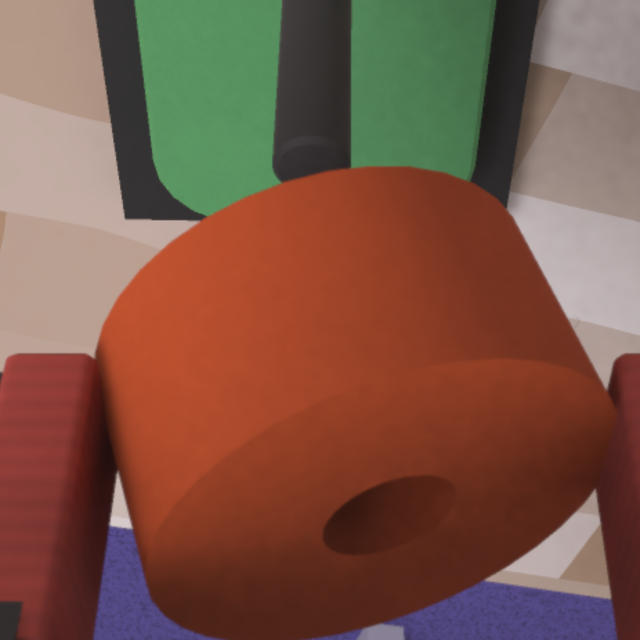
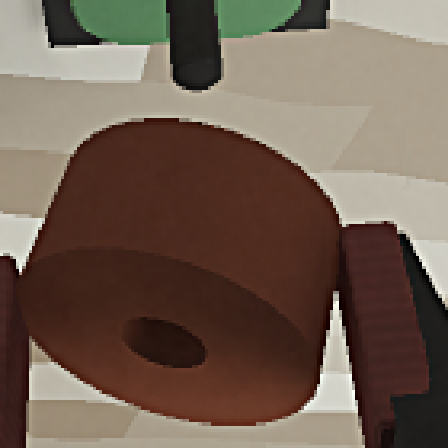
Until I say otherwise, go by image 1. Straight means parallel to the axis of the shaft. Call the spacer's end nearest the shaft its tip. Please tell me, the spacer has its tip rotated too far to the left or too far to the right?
Too far to the left.

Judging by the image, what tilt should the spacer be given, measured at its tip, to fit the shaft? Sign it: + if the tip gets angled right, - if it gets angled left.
18°

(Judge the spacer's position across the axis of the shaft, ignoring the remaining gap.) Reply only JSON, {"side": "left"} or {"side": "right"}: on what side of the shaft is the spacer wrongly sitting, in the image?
{"side": "right"}

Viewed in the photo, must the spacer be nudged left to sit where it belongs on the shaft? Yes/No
Yes

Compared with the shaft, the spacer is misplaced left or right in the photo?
Right

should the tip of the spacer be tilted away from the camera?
yes

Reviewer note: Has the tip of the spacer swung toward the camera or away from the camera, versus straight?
The tip has swung 2° toward the camera.

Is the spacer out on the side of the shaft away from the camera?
No
